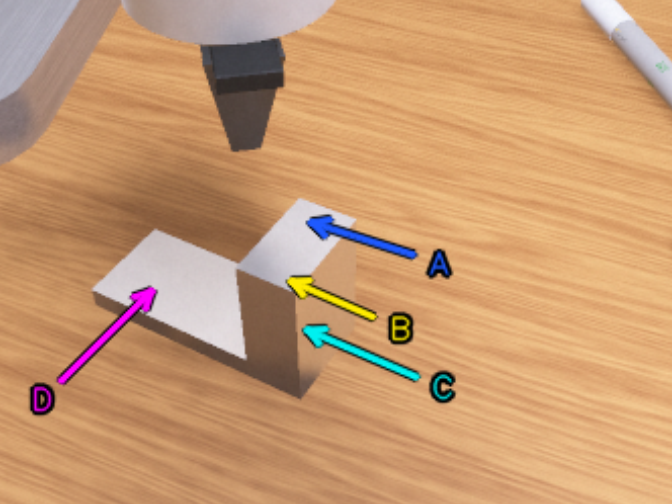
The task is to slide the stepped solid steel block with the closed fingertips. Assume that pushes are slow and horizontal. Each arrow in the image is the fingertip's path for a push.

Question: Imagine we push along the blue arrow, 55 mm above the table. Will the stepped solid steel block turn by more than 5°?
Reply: Yes
